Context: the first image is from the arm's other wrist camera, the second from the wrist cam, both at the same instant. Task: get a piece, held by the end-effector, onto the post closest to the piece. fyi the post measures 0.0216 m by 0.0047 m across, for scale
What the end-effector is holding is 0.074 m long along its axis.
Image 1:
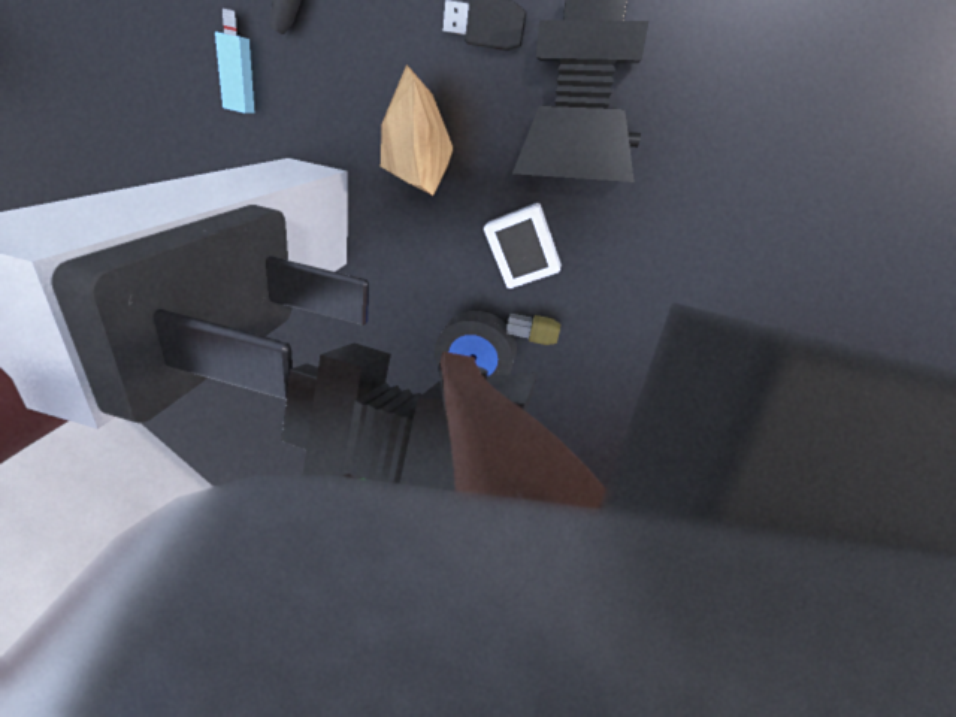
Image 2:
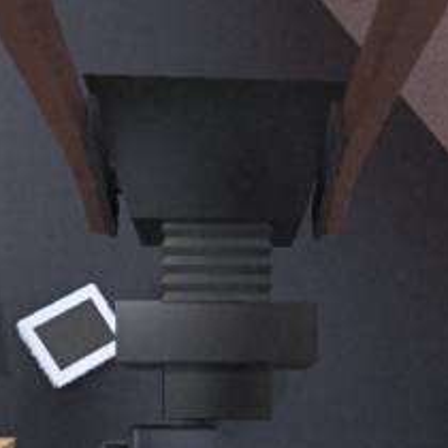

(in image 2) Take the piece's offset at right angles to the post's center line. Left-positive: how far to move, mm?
10 mm

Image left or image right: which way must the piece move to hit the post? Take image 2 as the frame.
Image left

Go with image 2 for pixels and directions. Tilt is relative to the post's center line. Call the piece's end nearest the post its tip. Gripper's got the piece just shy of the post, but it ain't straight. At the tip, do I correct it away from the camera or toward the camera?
Toward

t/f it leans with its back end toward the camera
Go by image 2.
true

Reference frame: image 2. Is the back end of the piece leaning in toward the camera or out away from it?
toward
